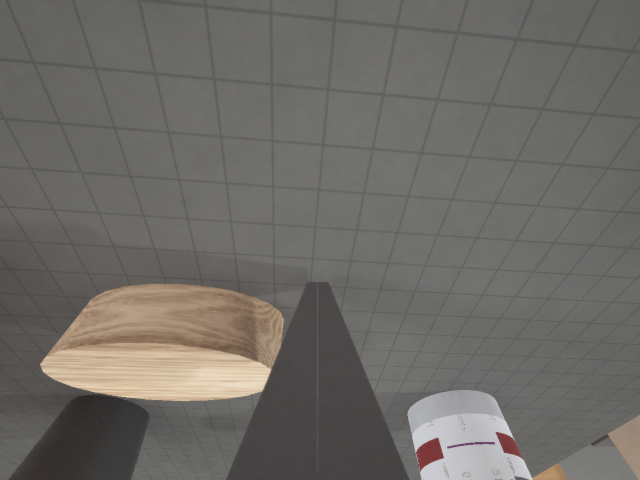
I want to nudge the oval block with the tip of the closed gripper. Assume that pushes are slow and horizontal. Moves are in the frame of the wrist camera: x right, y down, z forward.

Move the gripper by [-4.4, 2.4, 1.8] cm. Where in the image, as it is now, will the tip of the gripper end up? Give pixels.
[232, 332]

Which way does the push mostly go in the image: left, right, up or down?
left

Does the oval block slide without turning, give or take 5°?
No.

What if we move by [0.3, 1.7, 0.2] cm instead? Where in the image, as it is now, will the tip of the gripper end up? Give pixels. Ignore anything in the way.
[324, 326]

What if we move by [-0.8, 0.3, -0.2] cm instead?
[300, 298]
